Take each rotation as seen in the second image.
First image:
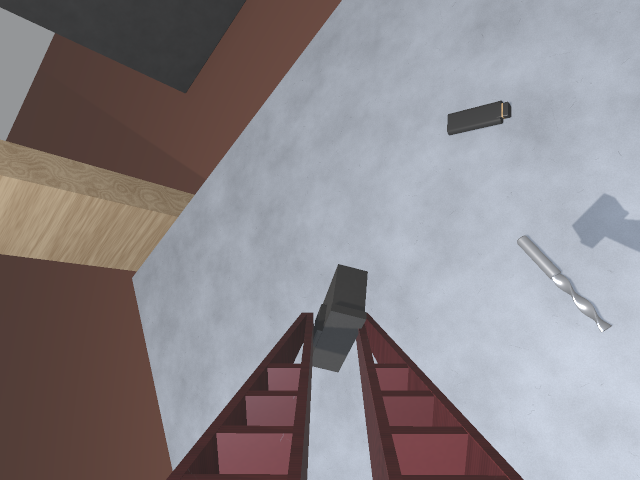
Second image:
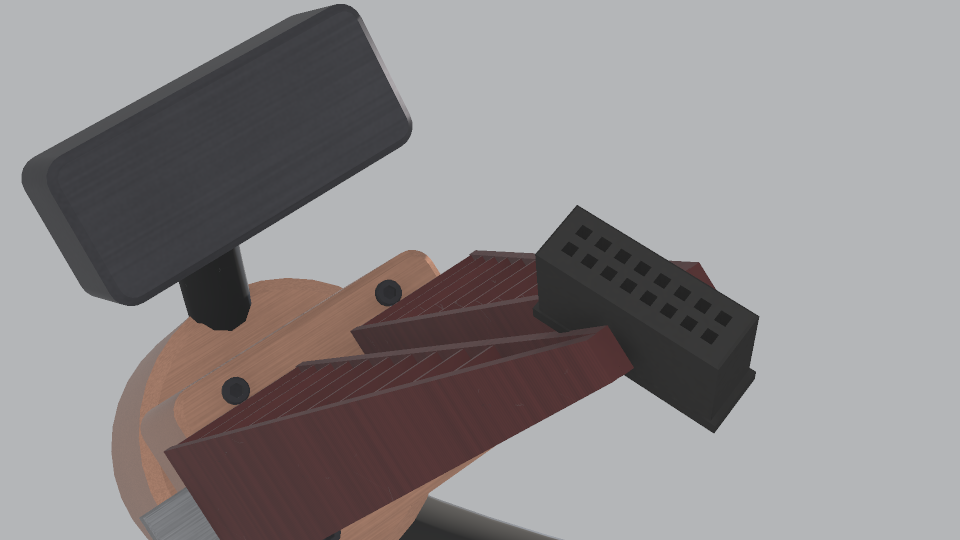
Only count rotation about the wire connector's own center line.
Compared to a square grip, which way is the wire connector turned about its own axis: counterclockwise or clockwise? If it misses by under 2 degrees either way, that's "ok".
Counterclockwise
